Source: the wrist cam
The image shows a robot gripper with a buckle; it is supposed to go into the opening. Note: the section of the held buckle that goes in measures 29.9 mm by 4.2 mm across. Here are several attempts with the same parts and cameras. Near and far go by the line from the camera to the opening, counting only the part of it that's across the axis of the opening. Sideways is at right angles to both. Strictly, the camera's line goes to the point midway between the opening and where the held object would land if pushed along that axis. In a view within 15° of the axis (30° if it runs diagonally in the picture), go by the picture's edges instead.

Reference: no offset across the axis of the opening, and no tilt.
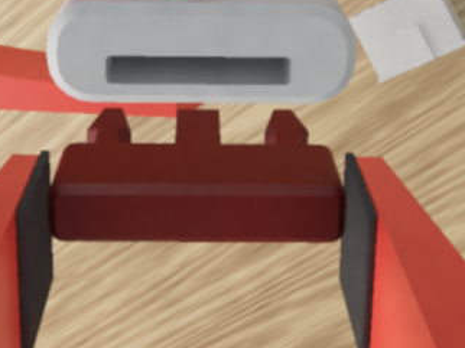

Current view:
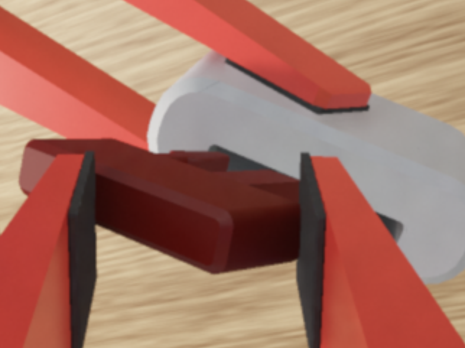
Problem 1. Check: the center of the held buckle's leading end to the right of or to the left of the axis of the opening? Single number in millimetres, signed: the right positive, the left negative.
-2.5
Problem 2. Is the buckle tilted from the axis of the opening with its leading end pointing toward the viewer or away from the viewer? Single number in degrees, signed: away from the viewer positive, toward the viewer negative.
1
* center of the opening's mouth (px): (301, 197)

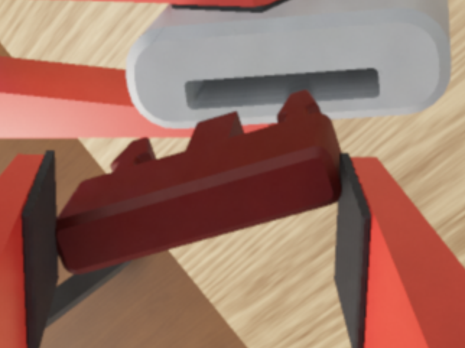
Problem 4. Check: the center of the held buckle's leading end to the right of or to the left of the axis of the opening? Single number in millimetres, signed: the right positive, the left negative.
-5.5
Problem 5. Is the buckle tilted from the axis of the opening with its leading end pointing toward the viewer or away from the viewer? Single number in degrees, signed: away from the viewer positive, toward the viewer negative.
5
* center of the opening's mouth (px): (280, 89)

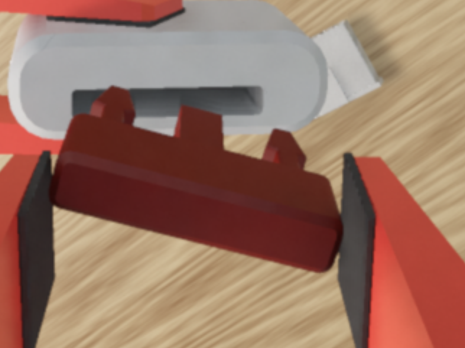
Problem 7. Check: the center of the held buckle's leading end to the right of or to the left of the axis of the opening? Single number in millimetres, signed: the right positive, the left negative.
2.5
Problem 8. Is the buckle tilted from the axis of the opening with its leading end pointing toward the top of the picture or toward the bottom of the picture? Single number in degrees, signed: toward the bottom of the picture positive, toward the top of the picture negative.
-3
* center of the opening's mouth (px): (168, 102)
